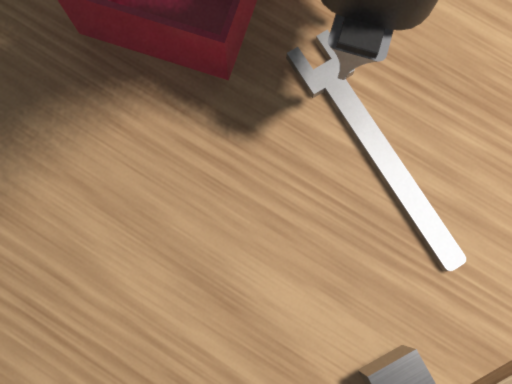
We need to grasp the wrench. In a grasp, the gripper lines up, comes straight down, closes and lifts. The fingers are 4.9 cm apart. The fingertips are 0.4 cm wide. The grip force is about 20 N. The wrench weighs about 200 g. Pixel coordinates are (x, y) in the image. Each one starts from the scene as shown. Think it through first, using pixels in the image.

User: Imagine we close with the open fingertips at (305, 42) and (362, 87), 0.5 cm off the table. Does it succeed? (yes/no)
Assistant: Way in: clear.
The fingers overlap it by 0.4 cm from their tips.
Width at the pads: 1.8 cm
Once gripped, the pads press on it about 15° from head-on.
Weight: about 200 g
Center of mass: (371, 141), 5.6 cm horizontally from the middle of where it's gripped
The pads can hold that.
Answer: yes

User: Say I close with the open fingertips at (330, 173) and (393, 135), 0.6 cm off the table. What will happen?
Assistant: Way in: clear.
The fingers overlap it by 0.3 cm from their tips.
Width at the pads: 1.4 cm
Once gripped, the pads press on it head-on.
Weight: about 200 g
Center of mass: (371, 141), 0.4 cm horizontally from the middle of where it's gripped
The pads can hold that.
Answer: It's held firmly, and lifts cleanly.

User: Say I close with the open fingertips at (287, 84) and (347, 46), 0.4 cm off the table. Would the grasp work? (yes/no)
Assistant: Way in: clear.
The fingers overlap it by 0.5 cm from their tips.
Width at the pads: 3.1 cm
Once gripped, the pads press on it head-on.
Weight: about 200 g
Center of mass: (371, 141), 6.2 cm horizontally from the middle of where it's gripped
The pads can hold that.
Answer: yes

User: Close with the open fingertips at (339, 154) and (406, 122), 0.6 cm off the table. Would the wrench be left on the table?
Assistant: Way in: clear.
The fingers overlap it by 0.3 cm from their tips.
Width at the pads: 1.4 cm
Once gripped, the pads press on it about 5° from head-on.
Weight: about 200 g
Center of mass: (371, 141), 0.1 cm horizontally from the middle of where it's gripped
The pads can hold that.
Answer: No.

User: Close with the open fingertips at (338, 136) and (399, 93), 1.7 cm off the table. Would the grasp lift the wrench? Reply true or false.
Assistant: Way in: clear.
Between the pads: nothing. They close 0.9 cm short of it.
Answer: false

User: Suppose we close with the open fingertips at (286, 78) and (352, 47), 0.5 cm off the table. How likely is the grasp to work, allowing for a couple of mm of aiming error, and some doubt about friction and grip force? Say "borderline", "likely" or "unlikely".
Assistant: Way in: clear.
The fingers overlap it by 0.3 cm from their tips.
Width at the pads: 3.2 cm
Once gripped, the pads press on it head-on.
Weight: about 200 g
Center of mass: (371, 141), 6.2 cm horizontally from the middle of where it's gripped
The pads can hold that.
Answer: likely
